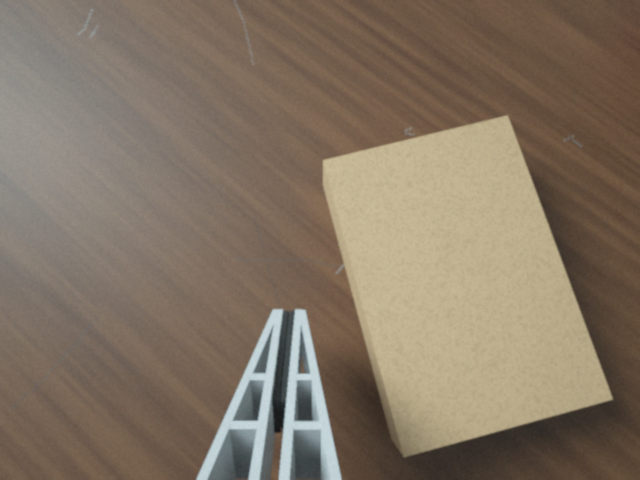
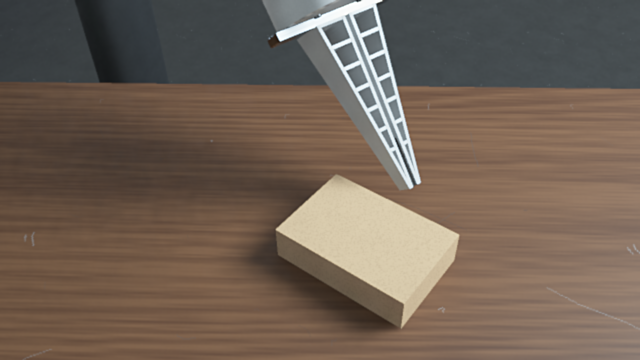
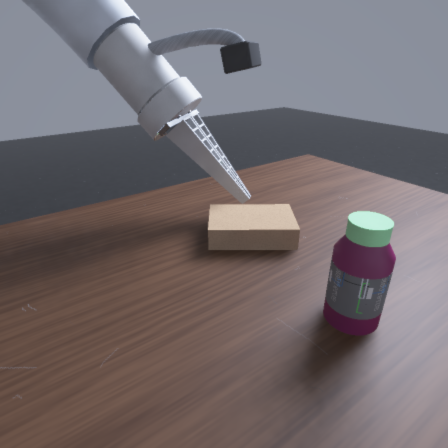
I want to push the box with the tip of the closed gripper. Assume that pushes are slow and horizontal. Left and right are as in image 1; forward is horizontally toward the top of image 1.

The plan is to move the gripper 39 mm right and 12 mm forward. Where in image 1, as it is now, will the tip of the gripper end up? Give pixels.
(416, 286)

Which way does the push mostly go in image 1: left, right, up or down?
right

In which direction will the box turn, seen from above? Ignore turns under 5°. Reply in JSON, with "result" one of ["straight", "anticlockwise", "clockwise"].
{"result": "straight"}

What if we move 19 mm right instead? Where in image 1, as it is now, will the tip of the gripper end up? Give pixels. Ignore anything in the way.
(351, 324)
